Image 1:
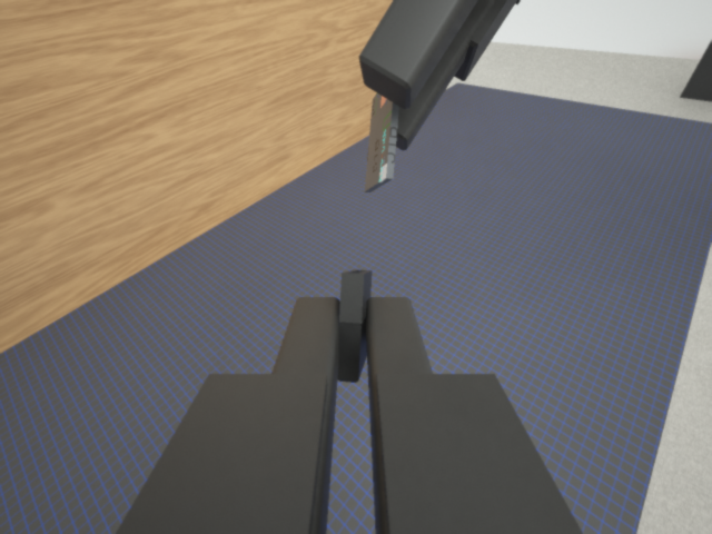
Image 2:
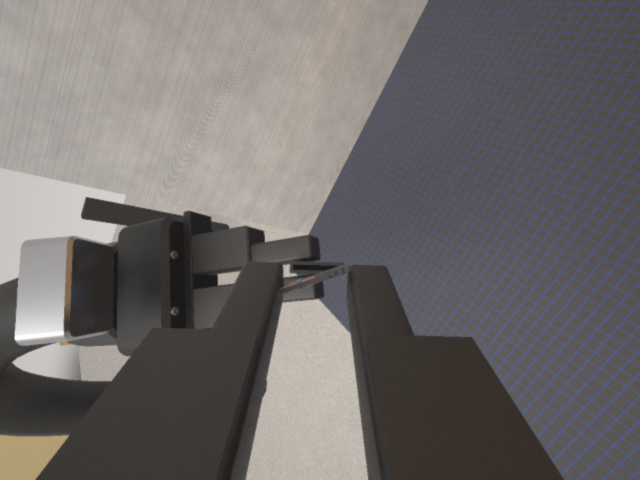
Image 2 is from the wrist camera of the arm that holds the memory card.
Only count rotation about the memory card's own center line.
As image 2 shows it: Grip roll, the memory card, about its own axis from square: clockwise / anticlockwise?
Anticlockwise
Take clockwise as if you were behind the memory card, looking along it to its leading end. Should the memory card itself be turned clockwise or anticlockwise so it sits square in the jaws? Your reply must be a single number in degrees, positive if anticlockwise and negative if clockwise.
-20
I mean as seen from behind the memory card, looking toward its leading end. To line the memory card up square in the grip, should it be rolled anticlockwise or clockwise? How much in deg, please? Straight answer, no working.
20° clockwise
